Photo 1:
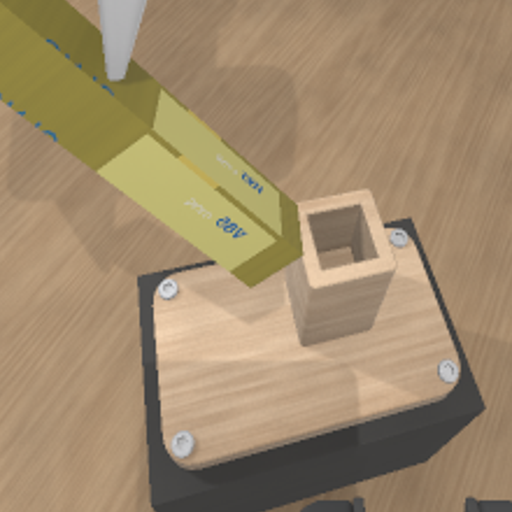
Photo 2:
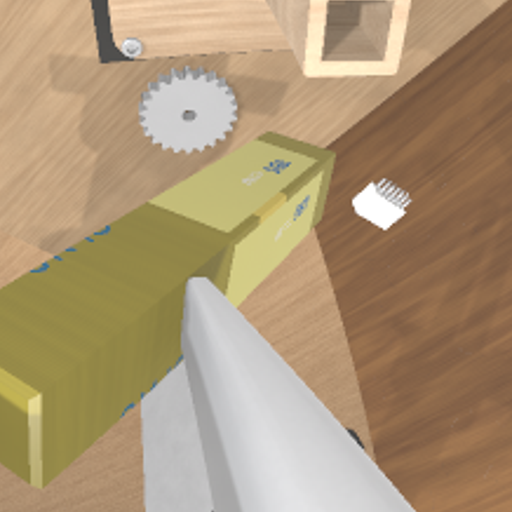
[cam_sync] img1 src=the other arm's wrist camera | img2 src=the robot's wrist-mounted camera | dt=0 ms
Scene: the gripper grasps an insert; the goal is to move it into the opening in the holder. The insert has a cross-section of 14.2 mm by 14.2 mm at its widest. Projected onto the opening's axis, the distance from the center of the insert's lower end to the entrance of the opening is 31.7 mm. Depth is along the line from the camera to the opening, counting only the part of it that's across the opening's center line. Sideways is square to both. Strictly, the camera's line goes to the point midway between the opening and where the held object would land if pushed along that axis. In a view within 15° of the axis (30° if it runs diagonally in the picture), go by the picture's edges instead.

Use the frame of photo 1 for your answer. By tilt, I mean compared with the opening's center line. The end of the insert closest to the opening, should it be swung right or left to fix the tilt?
It should be swung left.
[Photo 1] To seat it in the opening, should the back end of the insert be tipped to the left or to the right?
right
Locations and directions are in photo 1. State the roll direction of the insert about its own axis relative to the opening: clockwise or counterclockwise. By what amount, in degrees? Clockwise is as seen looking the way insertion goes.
3 degrees clockwise
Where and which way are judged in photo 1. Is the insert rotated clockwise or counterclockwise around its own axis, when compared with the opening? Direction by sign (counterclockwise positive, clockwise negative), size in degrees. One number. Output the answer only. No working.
-3
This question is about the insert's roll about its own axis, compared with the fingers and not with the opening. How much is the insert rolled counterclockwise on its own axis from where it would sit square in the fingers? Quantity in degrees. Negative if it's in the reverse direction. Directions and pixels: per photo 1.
-6
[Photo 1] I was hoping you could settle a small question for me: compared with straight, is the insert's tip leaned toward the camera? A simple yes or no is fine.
Yes
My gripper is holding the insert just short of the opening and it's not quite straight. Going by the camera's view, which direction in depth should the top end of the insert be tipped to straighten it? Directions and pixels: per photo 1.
Toward the camera
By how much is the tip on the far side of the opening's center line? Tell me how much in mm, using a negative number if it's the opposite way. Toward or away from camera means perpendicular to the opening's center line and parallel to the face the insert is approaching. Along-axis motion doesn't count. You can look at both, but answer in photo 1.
-21.0
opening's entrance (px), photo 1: [342, 234]
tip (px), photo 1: [277, 247]
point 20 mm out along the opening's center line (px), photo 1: [350, 199]
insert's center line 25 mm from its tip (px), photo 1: [199, 183]
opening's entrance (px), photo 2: [358, 32]
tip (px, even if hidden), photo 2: [297, 173]
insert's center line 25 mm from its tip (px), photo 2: [243, 216]
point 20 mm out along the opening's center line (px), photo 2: [391, 81]
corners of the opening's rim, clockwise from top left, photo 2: [329, 1], [395, 1], [384, 61], [322, 62]
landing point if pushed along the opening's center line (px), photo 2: [262, 82]
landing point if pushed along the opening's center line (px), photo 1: [274, 300]
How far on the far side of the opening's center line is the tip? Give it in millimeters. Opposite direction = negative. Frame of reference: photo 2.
0.4
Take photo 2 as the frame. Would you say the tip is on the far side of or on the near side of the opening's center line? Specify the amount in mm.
0.4 mm to the far side
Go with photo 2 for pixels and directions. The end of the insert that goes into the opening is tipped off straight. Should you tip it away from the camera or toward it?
toward
